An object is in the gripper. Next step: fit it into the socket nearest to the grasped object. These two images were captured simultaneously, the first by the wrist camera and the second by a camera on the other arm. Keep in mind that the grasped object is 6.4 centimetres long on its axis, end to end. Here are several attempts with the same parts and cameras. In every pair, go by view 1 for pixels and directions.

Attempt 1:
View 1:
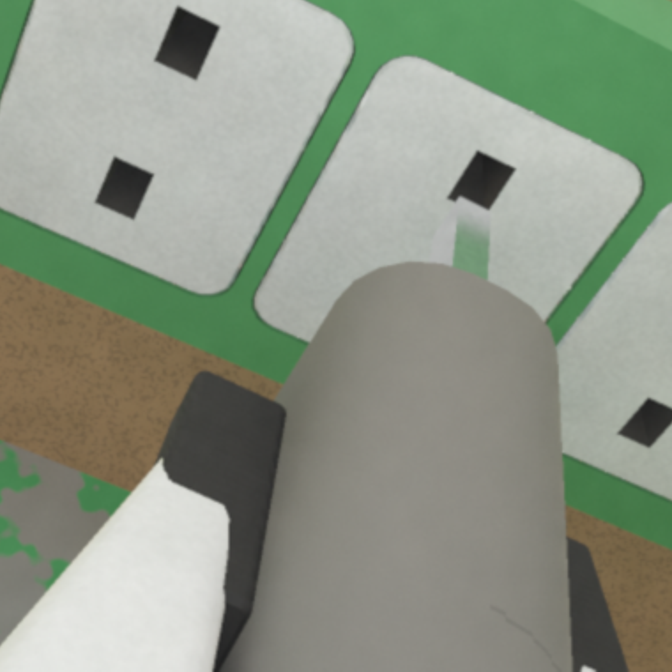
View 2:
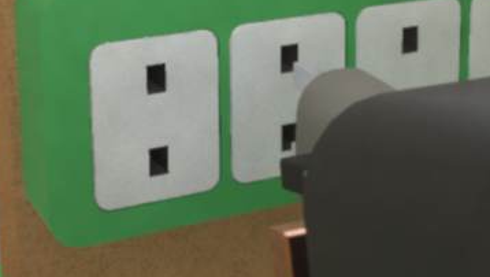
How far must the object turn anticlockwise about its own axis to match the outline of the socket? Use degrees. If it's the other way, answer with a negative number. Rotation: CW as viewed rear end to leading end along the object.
0

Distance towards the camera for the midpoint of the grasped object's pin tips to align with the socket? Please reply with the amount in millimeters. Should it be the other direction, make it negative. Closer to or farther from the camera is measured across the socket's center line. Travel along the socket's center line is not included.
0.4

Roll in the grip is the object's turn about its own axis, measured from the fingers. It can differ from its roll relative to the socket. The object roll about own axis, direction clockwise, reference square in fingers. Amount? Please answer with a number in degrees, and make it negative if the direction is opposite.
0

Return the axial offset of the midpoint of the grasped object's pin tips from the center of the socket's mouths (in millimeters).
7.7 mm

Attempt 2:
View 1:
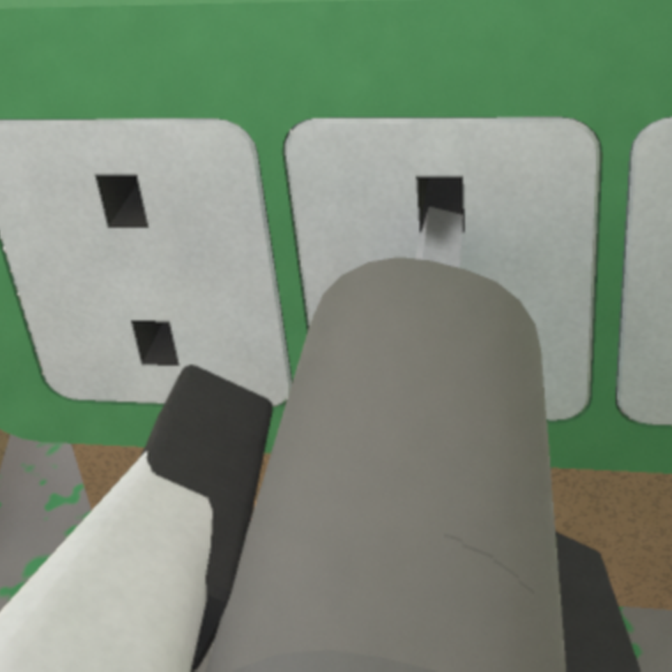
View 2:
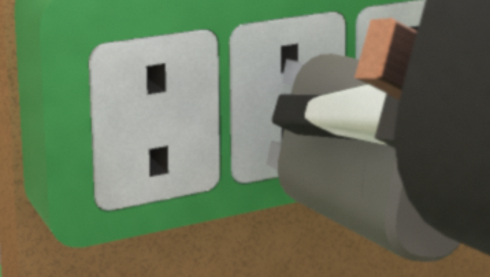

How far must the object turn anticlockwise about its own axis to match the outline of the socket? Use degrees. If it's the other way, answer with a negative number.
16

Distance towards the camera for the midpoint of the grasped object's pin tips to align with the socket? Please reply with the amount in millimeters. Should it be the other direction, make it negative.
3.5

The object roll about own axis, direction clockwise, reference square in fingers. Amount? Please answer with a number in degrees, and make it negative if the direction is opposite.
-14

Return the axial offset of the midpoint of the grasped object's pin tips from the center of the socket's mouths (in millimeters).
1.5 mm

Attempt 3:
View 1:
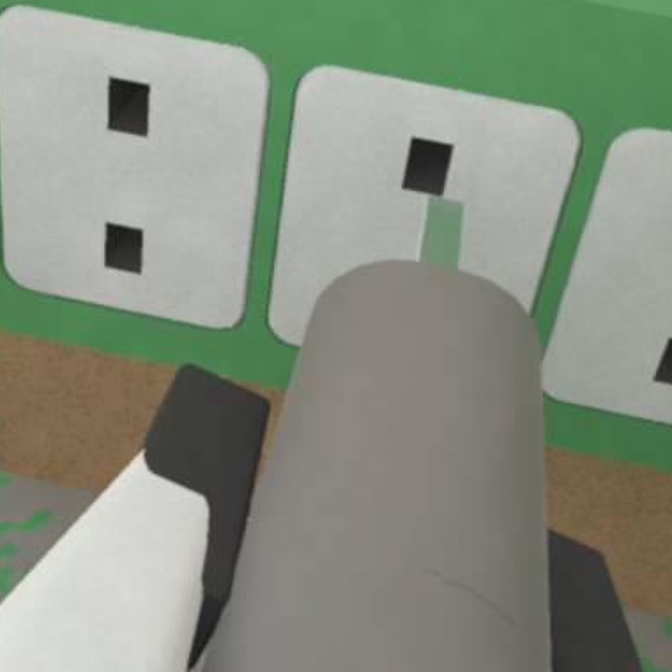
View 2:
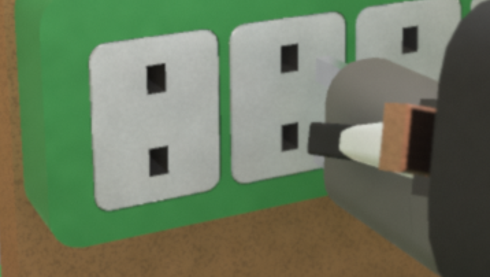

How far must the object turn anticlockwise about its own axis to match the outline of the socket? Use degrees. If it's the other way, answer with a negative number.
1

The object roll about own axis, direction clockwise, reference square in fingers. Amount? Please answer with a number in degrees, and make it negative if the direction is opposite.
-17

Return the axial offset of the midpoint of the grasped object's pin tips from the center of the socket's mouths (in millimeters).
11.6 mm
